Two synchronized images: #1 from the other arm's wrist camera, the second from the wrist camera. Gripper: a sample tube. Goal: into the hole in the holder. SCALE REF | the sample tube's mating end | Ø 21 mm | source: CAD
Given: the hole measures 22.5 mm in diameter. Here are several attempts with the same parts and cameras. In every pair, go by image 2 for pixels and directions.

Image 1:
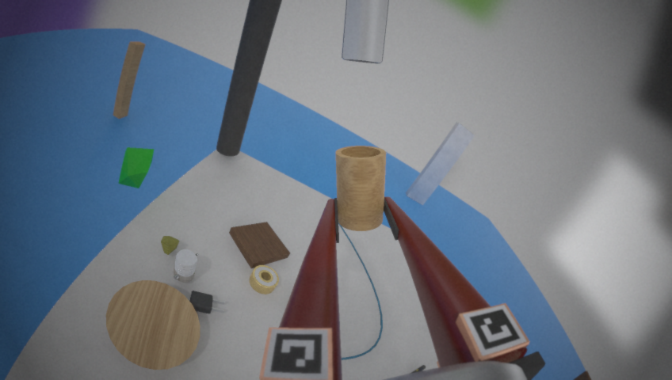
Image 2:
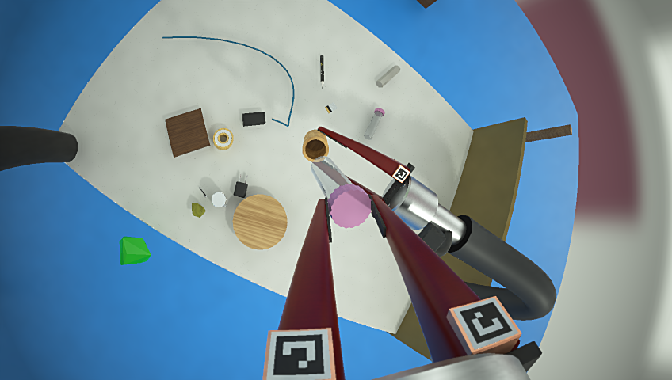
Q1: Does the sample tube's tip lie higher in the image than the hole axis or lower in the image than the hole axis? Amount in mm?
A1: lower, 3.4 mm
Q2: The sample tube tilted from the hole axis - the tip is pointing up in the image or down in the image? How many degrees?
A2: 0.0 degrees
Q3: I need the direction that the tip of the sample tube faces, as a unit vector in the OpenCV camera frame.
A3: [-0.26, -0.38, 0.89]

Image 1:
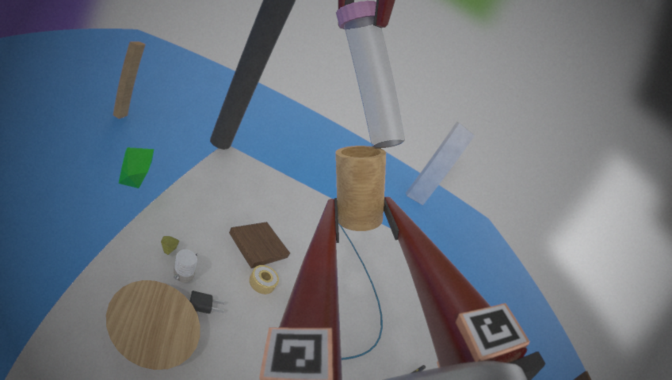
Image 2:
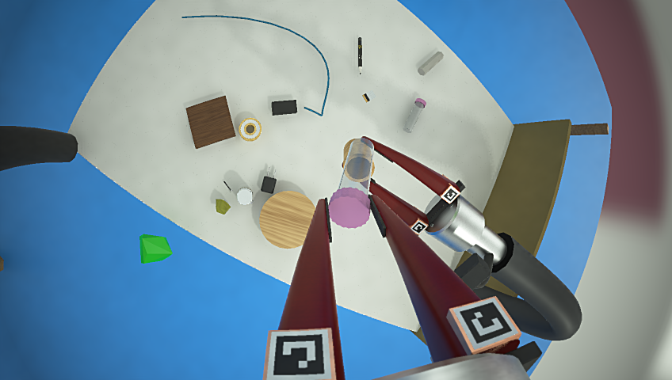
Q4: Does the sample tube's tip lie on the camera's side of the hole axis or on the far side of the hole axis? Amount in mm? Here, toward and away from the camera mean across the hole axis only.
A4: camera's side, 19.8 mm
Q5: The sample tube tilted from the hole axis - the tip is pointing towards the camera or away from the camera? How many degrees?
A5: towards, 6.6 degrees
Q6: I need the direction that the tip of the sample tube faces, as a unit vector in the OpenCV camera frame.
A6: [0.18, -0.60, 0.78]

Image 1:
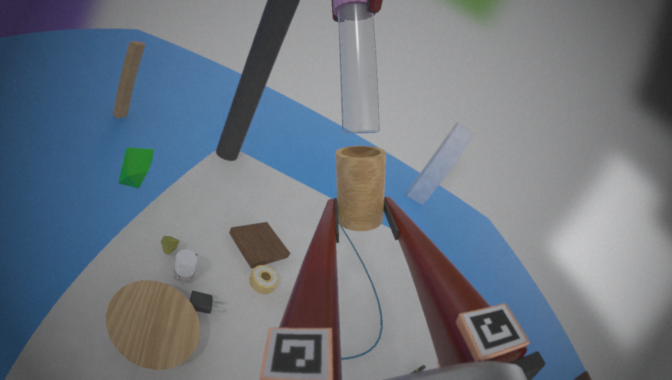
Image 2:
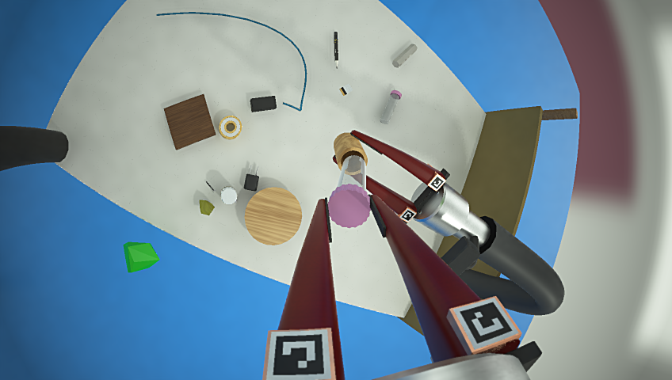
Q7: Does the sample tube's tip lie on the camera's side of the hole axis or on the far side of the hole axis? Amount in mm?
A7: camera's side, 0.5 mm
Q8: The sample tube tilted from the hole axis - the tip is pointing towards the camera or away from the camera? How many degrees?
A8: away, 11.2 degrees
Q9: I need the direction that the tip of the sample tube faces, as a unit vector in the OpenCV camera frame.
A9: [0.10, -0.39, 0.91]
